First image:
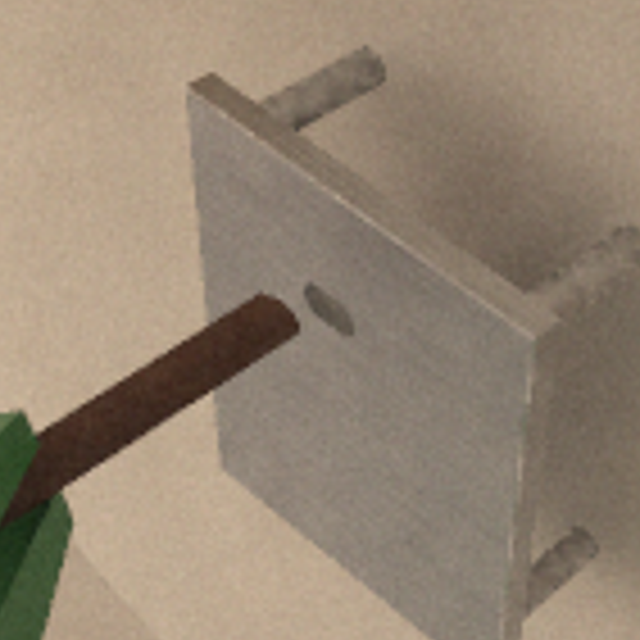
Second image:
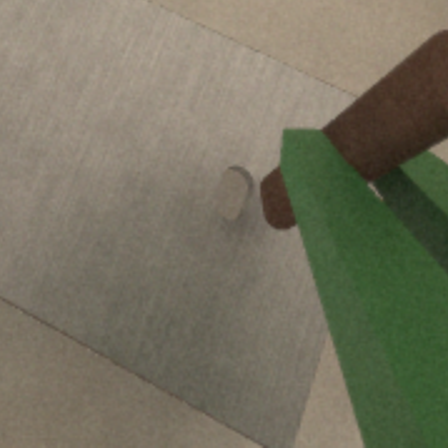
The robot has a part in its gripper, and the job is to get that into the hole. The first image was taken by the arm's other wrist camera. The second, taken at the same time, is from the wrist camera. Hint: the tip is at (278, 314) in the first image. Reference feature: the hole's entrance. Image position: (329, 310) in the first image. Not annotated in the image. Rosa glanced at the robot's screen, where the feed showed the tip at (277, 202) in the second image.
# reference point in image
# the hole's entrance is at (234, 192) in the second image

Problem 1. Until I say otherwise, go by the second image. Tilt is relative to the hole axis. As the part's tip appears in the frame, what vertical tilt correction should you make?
Tip tilted up
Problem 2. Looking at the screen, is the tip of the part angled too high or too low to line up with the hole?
Too low
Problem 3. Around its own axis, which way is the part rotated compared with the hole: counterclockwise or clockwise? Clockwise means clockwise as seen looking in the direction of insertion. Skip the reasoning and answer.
Counterclockwise
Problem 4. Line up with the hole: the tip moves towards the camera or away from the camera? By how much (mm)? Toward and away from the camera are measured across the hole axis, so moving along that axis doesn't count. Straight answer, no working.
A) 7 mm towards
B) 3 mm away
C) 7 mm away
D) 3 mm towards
D
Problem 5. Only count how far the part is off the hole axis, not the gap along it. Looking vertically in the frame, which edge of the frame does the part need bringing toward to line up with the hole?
The top edge
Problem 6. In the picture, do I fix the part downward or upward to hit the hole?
Fix it upward in the picture.
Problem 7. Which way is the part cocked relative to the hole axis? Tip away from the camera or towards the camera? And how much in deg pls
Away, 1°
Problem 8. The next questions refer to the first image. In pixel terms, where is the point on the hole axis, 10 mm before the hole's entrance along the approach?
(262, 354)
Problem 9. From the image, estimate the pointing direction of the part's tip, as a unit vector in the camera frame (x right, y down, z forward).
[0.65, -0.54, 0.54]
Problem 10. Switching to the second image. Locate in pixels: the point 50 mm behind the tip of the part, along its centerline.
(399, 116)
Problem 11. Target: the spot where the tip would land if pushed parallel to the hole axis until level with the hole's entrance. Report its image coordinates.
(263, 206)
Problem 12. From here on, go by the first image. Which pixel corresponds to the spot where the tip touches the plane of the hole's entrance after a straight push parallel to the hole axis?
(328, 281)
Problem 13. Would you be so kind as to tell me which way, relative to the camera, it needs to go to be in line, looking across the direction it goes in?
Away from the camera
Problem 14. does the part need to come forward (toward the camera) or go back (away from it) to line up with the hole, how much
back, 4 mm
